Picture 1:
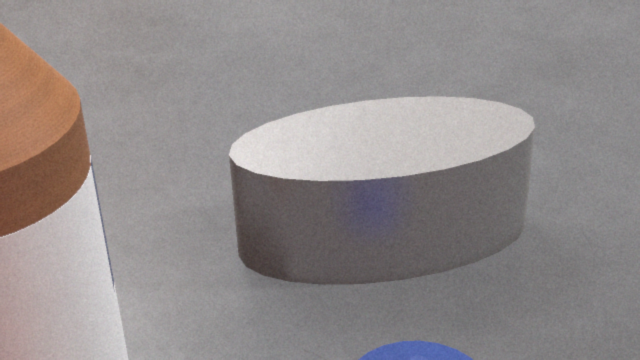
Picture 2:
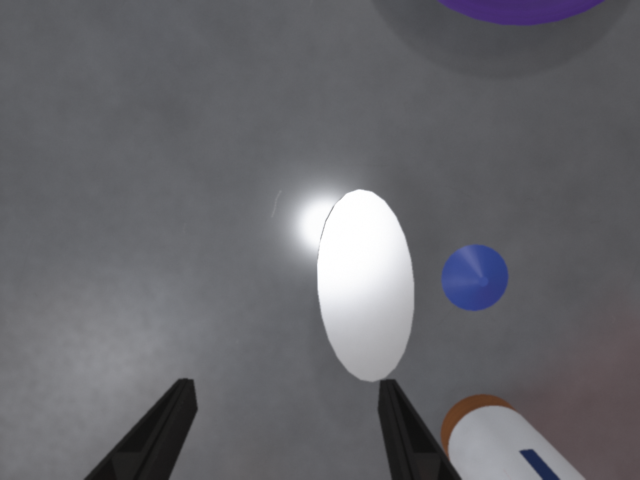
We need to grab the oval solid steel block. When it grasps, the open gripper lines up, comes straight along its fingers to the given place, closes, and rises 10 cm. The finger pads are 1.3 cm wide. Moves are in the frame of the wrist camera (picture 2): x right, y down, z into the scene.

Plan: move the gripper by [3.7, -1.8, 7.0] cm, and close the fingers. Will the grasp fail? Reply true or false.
true

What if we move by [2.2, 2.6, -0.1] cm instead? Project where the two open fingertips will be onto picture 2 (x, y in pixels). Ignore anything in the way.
[261, 471] and [444, 472]

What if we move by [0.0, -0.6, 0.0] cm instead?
[196, 377] and [378, 377]

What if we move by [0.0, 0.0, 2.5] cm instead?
[218, 366] and [368, 367]

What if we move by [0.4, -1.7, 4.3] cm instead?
[238, 315] and [371, 315]
